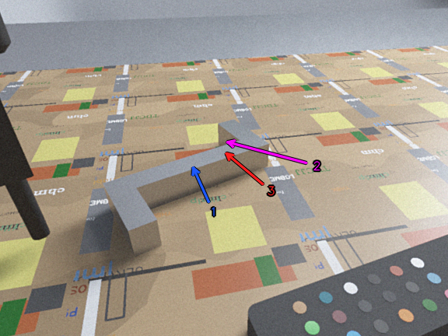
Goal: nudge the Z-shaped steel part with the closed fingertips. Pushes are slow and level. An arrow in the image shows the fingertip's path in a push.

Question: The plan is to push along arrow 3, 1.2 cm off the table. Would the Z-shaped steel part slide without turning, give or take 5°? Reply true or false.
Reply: false
